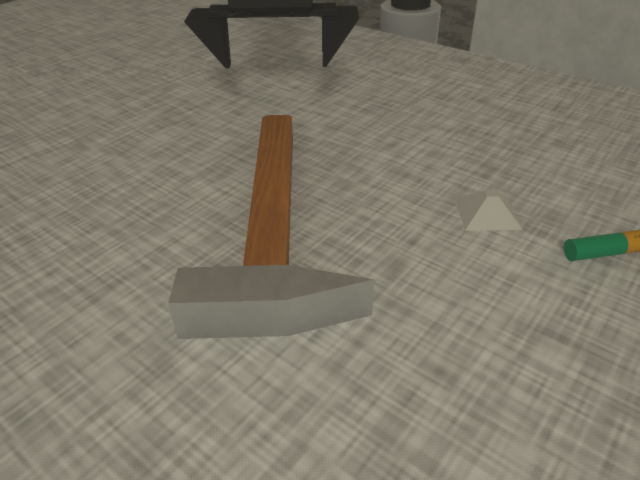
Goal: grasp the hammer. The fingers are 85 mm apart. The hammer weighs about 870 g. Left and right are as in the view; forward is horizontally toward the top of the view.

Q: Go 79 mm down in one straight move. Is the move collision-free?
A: No
